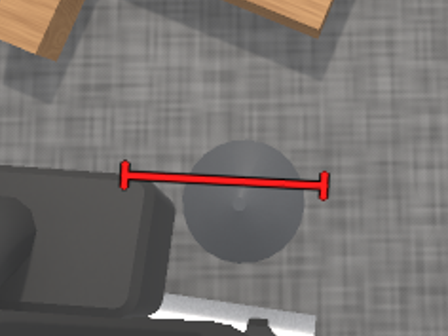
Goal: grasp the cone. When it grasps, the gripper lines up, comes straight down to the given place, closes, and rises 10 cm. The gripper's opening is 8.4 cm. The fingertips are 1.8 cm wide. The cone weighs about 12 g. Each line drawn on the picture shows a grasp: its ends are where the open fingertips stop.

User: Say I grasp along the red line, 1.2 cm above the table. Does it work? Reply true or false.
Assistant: false
